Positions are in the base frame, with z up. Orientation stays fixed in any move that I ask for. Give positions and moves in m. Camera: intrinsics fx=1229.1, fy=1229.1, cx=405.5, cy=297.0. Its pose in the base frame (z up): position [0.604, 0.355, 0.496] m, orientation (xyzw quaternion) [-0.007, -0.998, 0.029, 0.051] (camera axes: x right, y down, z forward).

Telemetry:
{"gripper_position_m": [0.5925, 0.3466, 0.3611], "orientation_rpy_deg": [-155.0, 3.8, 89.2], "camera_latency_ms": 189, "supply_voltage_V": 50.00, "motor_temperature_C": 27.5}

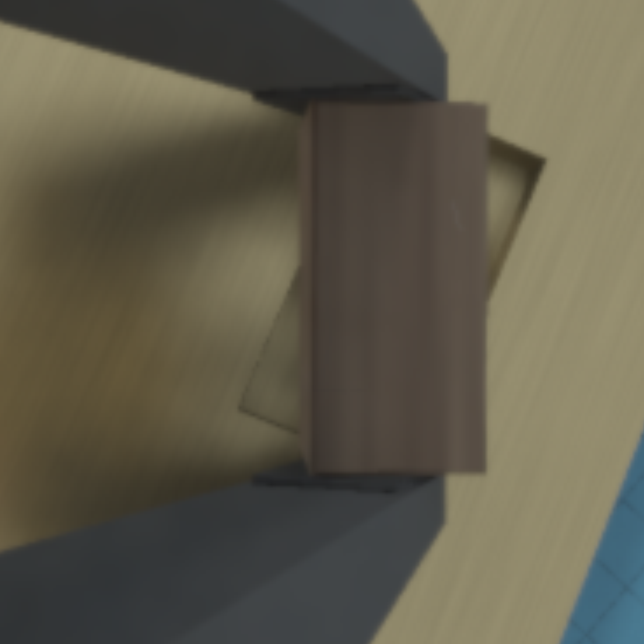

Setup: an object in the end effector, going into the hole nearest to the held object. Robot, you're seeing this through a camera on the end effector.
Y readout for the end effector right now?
0.3466
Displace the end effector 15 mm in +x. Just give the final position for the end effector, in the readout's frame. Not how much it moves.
[0.6075, 0.3466, 0.3611]
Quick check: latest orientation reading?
[-155.0, 3.8, 89.2]
